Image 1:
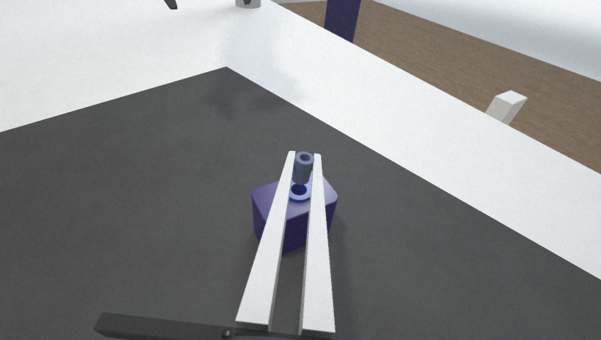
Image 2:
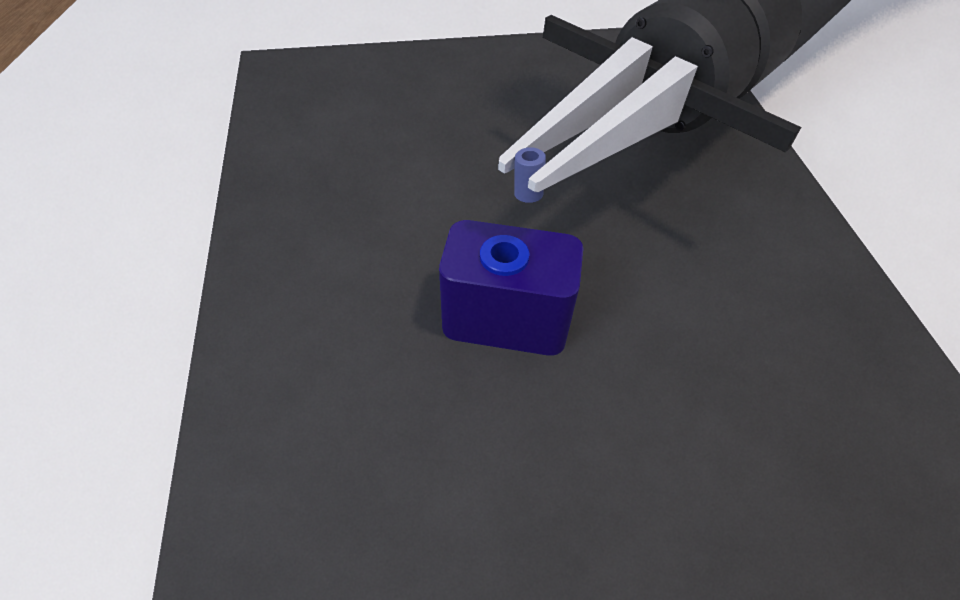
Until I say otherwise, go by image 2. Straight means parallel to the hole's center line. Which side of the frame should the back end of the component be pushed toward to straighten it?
Right
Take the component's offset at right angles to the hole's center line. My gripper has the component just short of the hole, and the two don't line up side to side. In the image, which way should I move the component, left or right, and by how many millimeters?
Left, 7.6 mm
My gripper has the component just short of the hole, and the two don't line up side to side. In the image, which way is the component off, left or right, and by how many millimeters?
Right, 7.6 mm
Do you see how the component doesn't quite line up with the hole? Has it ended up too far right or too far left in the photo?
It's ended up too far right.
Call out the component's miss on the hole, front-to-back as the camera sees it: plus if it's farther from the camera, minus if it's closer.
+10.7 mm
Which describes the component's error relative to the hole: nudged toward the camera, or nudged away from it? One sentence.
It's nudged away from the camera.
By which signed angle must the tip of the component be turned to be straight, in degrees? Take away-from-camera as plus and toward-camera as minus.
+3°
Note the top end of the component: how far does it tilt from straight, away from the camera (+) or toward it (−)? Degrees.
3°
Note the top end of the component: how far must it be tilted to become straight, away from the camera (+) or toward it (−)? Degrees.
-3°
